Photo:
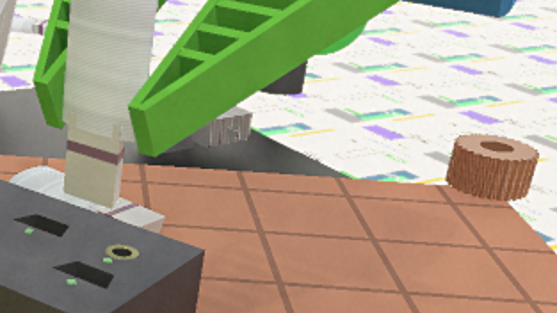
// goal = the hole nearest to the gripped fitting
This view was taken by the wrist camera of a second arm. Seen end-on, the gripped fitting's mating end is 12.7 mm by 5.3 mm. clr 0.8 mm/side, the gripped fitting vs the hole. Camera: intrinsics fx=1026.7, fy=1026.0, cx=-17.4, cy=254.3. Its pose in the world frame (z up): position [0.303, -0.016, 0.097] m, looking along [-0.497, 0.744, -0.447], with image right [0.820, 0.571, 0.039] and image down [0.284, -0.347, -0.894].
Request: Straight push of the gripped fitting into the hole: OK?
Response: Yes. It's lined up and straight, so slide it straight in.

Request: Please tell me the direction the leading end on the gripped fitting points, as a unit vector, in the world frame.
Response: [0.00, 0.00, -1.00]

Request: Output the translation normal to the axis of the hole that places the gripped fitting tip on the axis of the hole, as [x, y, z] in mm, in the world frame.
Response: [0.0, 0.0, 0.0]

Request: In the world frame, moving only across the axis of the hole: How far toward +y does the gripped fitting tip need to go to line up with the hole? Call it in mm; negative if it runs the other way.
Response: 0.0

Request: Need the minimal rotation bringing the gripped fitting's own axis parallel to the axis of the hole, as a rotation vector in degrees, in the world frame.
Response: [0, 0, 0]
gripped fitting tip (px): (94,197)
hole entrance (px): (87,273)
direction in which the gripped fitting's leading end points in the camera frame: [-0.04, 0.89, 0.45]
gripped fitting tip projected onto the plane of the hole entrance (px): (87,273)
